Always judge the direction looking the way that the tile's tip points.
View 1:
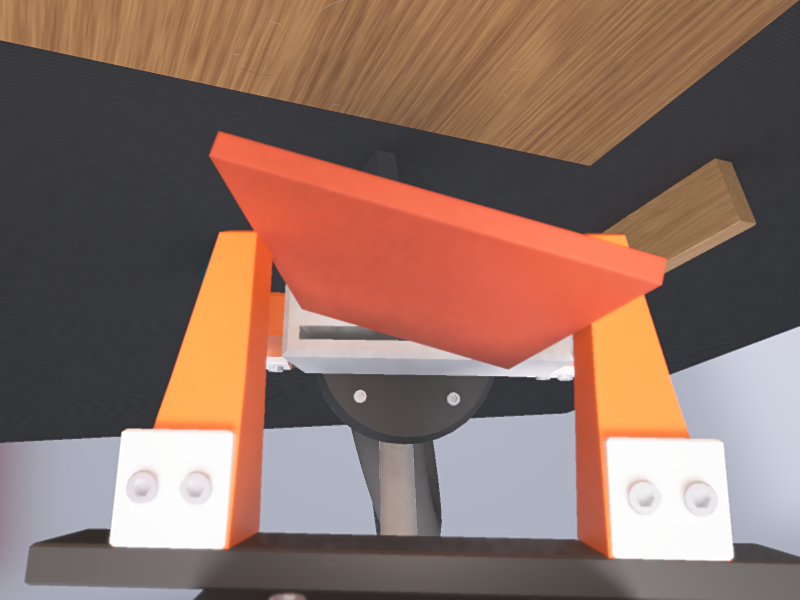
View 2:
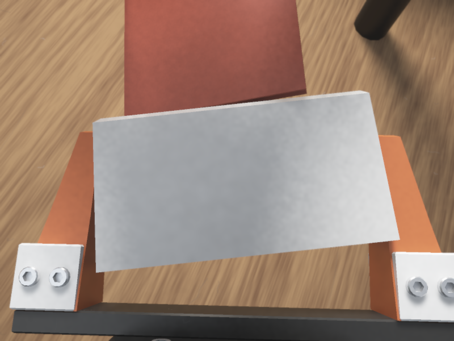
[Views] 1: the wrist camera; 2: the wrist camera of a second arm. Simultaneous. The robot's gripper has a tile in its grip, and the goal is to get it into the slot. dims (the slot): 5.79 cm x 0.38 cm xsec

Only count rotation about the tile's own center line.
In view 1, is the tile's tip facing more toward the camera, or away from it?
away
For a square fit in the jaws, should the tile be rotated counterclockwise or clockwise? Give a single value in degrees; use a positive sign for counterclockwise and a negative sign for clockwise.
15
